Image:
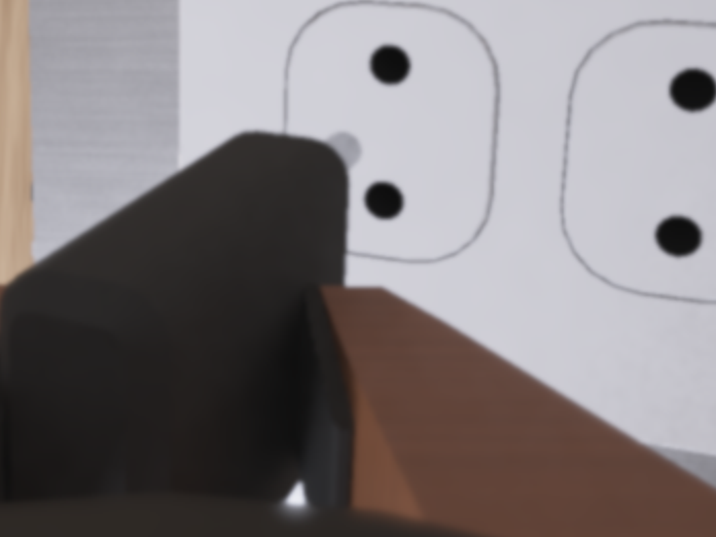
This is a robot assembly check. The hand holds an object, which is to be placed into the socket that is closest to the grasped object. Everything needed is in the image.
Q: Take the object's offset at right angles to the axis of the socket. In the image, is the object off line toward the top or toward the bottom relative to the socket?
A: Toward the bottom

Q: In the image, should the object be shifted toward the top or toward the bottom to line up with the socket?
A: Toward the top

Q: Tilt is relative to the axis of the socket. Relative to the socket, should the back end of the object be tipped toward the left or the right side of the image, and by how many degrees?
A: Toward the right side, 4 degrees

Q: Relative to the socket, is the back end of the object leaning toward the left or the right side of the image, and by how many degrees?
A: Toward the left side, 4 degrees

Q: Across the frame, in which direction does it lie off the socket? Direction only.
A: right

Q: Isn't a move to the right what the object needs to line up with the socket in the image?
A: No
